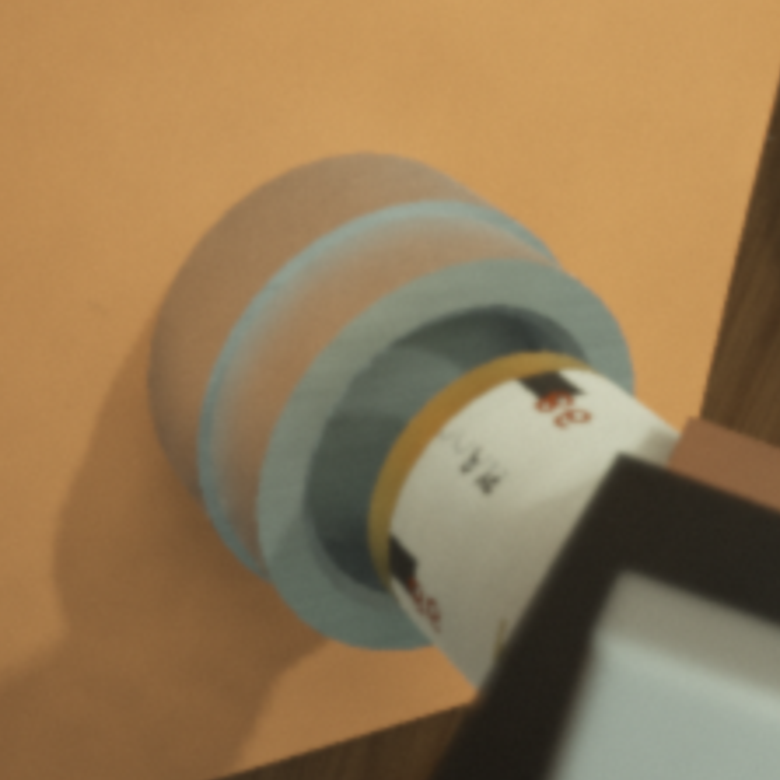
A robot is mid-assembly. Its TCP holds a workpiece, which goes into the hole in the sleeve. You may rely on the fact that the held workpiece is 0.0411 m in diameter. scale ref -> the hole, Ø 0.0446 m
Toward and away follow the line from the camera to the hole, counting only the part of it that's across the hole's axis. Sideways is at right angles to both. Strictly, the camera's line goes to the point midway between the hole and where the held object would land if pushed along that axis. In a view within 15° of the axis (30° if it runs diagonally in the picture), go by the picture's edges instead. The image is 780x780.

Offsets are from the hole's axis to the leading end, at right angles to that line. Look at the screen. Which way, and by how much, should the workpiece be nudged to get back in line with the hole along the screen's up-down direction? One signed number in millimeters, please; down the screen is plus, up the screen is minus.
+2 mm
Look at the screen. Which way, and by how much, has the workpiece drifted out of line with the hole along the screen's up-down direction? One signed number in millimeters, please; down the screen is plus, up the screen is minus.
-2 mm
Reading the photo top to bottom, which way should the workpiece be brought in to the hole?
Toward the bottom
